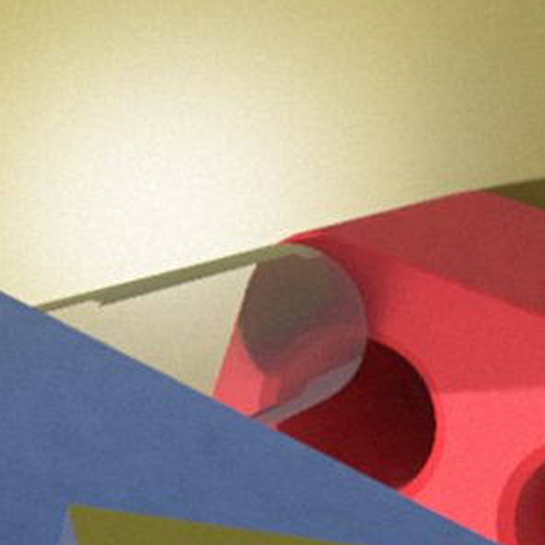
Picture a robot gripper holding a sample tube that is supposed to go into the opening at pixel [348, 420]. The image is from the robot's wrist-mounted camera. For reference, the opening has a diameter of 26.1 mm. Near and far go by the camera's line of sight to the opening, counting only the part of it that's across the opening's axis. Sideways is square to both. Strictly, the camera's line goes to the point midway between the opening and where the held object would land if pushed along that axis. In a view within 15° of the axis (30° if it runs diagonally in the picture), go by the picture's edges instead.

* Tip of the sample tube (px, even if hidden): (288, 324)
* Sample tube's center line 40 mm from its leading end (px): (172, 367)
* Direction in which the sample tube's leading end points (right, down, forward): [0.58, -0.16, 0.79]
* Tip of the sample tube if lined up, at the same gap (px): (341, 424)
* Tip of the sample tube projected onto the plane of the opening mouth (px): (296, 321)
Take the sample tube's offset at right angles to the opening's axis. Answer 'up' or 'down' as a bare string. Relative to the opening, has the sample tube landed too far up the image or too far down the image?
up
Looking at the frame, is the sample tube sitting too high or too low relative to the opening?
Too high
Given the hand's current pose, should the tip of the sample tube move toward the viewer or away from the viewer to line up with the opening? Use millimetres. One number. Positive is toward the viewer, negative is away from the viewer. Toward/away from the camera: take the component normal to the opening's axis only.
1
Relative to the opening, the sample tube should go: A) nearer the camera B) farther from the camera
A
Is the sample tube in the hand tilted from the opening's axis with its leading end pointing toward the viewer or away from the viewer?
Away
